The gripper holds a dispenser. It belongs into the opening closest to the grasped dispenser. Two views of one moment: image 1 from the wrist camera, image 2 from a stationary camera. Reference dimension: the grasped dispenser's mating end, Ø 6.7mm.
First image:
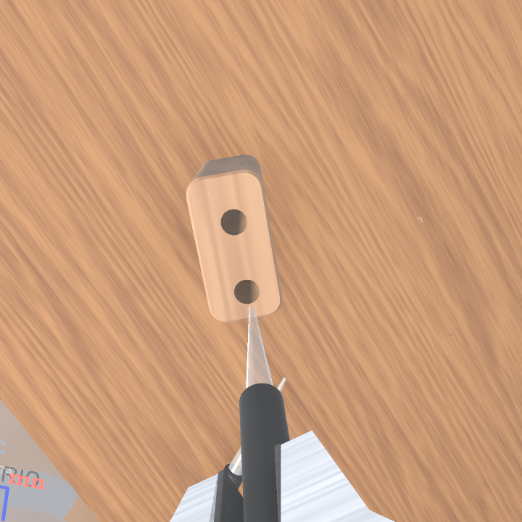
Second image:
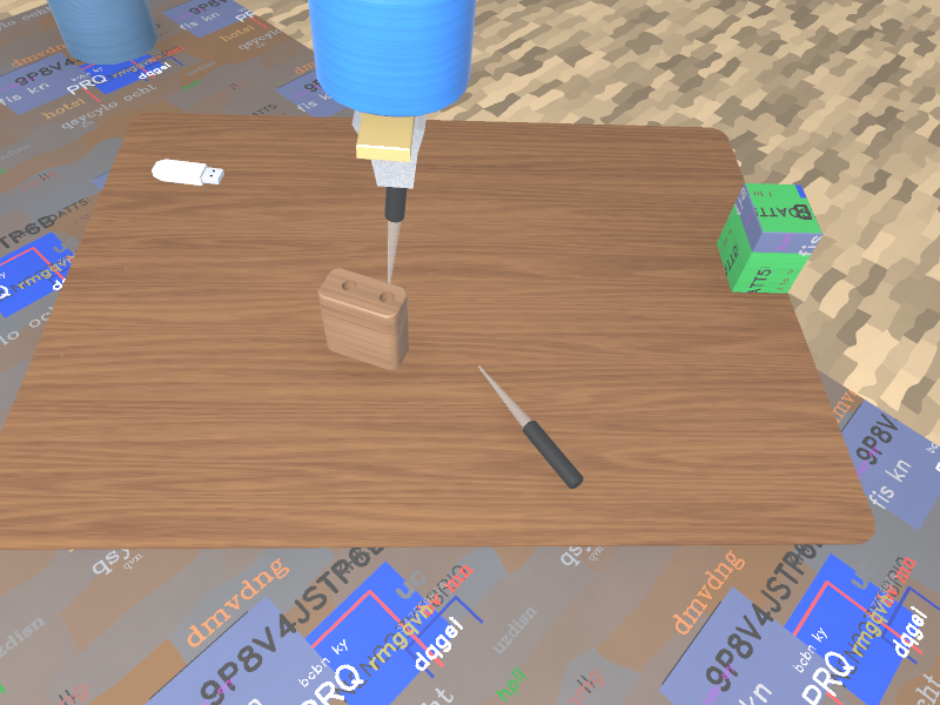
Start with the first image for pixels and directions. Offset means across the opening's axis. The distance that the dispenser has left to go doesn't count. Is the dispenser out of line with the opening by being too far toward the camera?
No
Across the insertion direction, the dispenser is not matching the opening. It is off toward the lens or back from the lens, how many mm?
Back from the lens, 1.2 mm.
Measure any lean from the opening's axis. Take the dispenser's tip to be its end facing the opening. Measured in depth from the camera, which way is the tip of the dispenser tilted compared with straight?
Toward the camera
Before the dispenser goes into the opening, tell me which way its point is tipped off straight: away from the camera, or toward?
Toward
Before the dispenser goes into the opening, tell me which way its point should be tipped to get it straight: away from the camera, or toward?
Away
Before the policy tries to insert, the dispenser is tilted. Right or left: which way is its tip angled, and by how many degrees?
Left, 2 degrees
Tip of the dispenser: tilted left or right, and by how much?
Left by 2°
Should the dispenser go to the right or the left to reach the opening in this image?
The left
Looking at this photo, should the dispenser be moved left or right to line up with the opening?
It should be moved left.
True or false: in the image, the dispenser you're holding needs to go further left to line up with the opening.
True
